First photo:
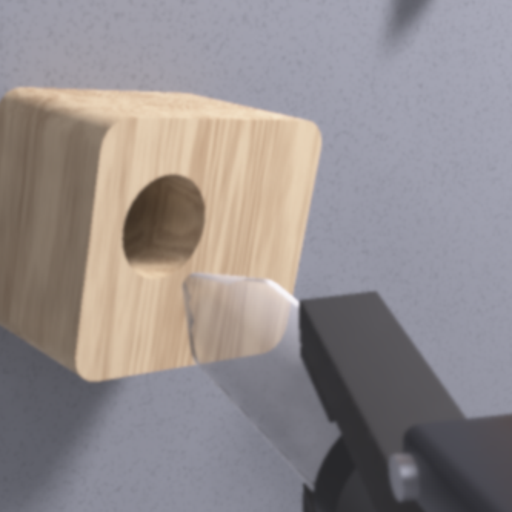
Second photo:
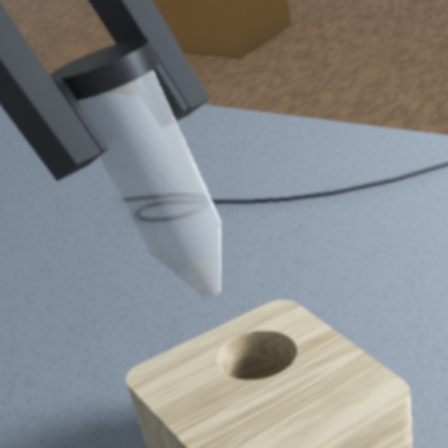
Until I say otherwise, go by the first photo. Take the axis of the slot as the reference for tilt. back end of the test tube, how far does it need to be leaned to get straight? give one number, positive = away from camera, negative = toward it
+9°

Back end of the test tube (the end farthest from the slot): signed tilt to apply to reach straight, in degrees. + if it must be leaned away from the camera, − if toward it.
9°

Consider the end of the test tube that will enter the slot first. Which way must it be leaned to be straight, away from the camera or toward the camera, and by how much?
Toward the camera, 9°

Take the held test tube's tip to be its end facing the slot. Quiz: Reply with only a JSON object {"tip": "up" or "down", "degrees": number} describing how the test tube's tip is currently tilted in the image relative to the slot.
{"tip": "up", "degrees": 12}

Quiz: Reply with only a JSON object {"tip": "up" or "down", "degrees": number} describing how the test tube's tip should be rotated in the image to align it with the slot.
{"tip": "down", "degrees": 12}

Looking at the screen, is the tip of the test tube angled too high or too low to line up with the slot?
Too high

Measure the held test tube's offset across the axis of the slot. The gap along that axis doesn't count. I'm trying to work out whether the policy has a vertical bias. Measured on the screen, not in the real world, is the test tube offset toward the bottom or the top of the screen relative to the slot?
Bottom

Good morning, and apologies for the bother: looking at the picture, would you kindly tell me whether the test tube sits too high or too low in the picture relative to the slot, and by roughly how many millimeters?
Too low, by 9 mm

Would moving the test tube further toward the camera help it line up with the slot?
No

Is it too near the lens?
Yes

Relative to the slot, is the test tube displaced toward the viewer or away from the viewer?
Toward the viewer
